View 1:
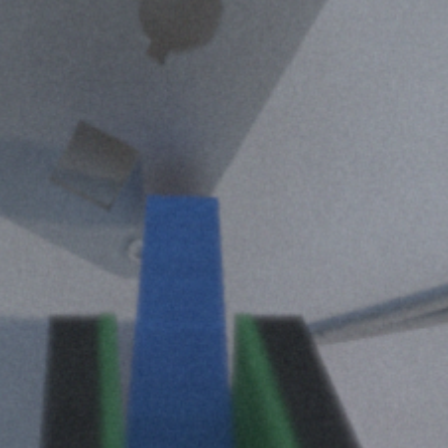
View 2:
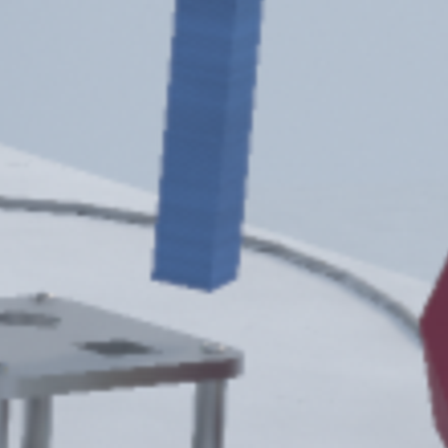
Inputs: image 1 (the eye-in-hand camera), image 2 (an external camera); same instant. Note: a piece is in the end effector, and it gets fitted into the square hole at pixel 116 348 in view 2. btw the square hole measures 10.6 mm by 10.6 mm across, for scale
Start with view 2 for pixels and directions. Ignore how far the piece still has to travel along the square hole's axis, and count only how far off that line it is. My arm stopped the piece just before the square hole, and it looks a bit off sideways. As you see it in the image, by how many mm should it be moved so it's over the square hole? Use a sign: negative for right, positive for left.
+11.5 mm

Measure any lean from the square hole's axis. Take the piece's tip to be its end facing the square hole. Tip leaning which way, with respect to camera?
Away from the camera.

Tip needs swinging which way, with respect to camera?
Toward the camera.

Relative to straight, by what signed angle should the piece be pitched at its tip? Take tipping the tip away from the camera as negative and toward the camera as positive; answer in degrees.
+6°

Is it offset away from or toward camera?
Away

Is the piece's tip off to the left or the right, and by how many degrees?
The left, 2°
